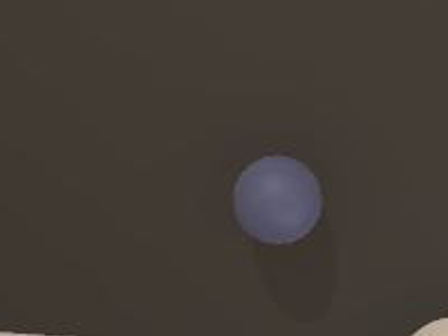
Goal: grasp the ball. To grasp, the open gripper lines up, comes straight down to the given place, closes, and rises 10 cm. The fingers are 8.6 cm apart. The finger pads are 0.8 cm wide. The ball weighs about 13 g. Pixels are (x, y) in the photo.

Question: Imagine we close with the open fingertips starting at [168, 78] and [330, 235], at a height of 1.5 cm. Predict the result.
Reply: It's held firmly, and lifts cleanly.
